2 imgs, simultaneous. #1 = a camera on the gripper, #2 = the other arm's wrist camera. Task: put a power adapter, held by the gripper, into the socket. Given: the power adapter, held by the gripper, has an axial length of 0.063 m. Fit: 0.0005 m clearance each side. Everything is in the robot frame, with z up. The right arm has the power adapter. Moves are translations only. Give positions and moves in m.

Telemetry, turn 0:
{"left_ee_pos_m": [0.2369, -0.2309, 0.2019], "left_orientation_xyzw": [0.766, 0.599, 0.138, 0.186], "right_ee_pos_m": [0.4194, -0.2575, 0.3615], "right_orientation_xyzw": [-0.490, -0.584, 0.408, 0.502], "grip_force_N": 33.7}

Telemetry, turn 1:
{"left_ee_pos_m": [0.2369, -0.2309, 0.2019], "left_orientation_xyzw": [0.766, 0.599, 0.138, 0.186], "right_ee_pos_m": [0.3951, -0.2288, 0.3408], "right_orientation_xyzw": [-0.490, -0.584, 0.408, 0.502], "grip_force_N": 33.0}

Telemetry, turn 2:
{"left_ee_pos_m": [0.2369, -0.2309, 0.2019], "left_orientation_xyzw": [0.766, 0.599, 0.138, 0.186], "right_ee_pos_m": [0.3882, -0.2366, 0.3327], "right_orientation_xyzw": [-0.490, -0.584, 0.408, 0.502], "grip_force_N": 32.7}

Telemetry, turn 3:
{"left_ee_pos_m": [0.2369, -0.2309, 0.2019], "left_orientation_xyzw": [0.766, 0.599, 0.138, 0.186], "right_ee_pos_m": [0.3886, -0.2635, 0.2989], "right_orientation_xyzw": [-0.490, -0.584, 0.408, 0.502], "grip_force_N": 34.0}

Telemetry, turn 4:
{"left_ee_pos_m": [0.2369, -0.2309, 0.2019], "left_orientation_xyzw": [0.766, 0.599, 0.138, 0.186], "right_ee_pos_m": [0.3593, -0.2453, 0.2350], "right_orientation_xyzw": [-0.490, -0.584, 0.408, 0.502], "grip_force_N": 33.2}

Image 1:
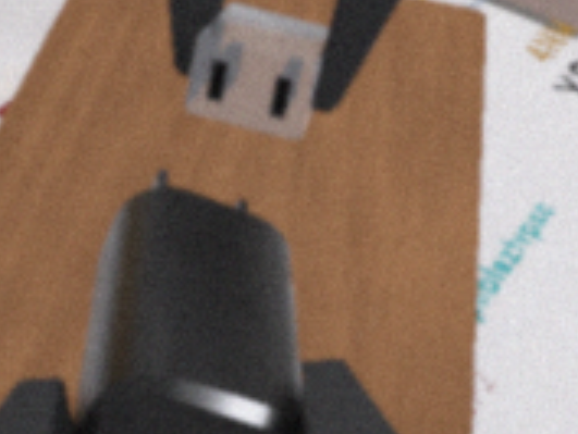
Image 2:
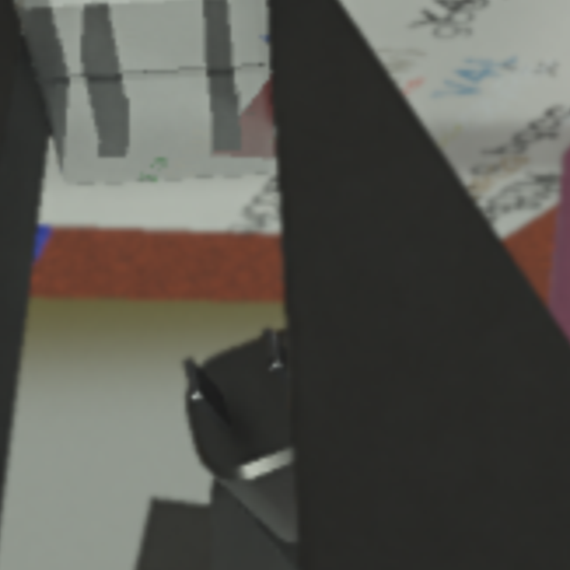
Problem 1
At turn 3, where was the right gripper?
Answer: [0.3886, -0.2635, 0.2989]
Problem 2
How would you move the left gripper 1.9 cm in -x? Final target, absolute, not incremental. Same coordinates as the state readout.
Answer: [0.2179, -0.2309, 0.2019]
